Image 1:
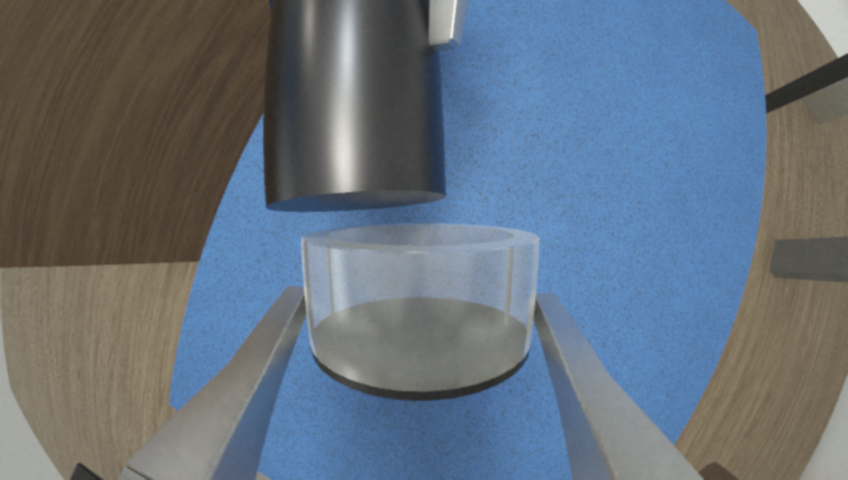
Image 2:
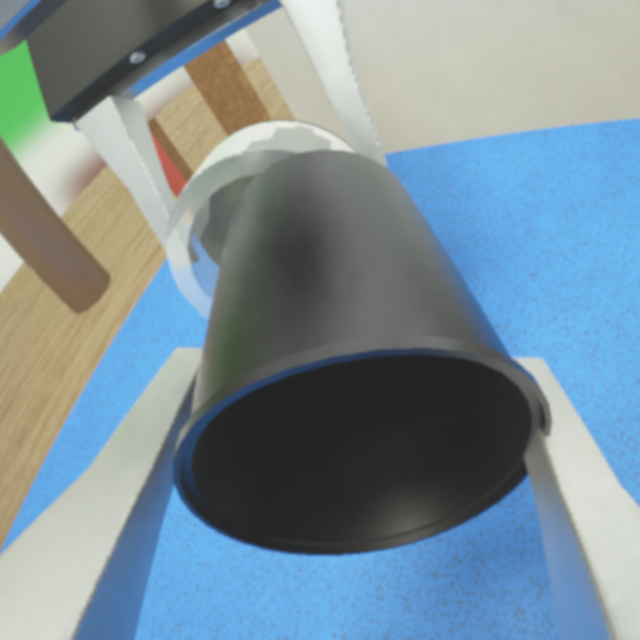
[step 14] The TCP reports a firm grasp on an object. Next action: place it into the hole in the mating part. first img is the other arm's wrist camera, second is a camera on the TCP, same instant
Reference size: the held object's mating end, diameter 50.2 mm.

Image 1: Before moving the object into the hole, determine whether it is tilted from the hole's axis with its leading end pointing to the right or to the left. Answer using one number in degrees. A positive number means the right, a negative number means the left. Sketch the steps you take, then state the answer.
Leading end at (356, 203)
50 mm back along its center line: (353, 47)
If it were straight, that would be at (360, 39)
The difference has a component of 8.8 px to the left
At about 3.24 px/mm, that's 8.8 / 3.24 = 2.7 mm
Its tail end leans asin(2.7 / 50) = 3° that way, so its leading end points to the right
Final answer: 3

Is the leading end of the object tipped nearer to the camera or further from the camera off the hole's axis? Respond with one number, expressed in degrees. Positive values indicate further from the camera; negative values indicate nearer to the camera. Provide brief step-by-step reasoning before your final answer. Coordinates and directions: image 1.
If it were straight, the object would be seen about 89° from end-on
It's seen about 96° from end-on
Its tail end leans 96 - 89 = 7° further from the camera, so its leading end points nearer to the camera
Final answer: -7

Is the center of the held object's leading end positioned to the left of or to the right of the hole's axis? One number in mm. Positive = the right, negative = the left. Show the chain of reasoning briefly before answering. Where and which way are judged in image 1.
Leading end at (356, 203), hole at (420, 232)
Gap along the axis ≈ 8.3 mm
Pushed straight in, it lands at (356, 233)
Its miss has a component of 64.1 px to the left
Scale that way ≈ 3.55 px/mm
Offset = 64.1 / 3.55 = 18.1 mm
Final answer: -18.1
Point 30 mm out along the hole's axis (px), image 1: (420, 127)
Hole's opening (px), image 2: (274, 258)
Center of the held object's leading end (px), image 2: (324, 239)
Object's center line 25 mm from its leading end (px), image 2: (334, 297)
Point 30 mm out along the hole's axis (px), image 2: (262, 321)
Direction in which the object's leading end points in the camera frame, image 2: [-0.14, -0.58, 0.80]
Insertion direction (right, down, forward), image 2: [-0.04, -0.54, 0.84]
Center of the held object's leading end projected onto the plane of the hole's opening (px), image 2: (325, 225)

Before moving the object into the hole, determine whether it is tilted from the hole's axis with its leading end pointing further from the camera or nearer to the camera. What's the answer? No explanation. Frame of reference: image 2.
Nearer

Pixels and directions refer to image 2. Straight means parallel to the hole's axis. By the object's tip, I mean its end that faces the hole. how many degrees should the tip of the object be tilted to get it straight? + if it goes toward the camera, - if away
-2°

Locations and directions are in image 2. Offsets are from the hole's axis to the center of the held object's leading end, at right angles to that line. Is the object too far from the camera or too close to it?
Too close to the camera, by 12.6 mm.
